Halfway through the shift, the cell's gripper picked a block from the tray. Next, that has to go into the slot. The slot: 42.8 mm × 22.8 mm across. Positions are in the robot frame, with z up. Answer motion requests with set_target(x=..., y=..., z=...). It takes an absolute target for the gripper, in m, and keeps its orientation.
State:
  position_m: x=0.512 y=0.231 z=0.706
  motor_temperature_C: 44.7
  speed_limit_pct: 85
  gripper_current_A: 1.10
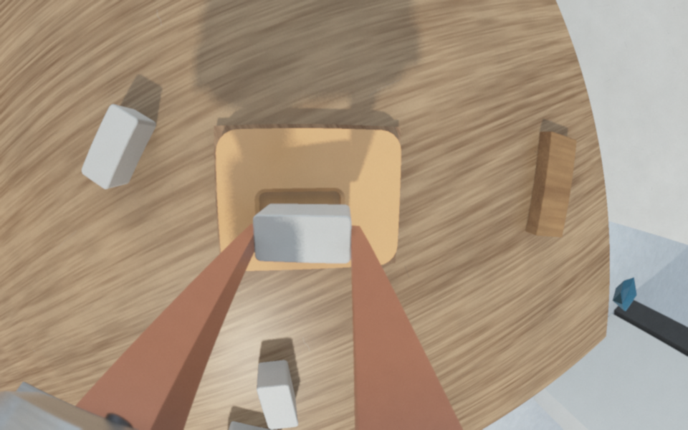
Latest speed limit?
85%
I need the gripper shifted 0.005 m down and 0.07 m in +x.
set_target(x=0.582, y=0.231, z=0.701)
